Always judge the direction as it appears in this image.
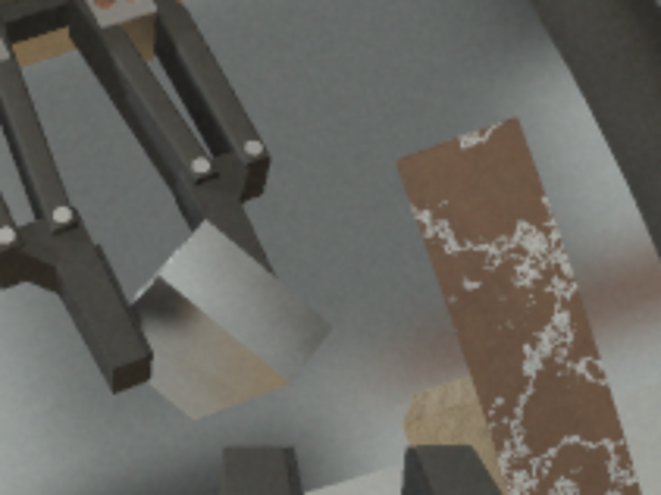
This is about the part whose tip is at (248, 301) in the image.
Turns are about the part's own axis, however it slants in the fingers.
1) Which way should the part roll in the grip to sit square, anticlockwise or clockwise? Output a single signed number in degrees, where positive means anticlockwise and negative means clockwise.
-29.4

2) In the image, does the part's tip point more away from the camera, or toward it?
toward

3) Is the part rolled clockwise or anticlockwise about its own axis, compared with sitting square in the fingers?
anticlockwise
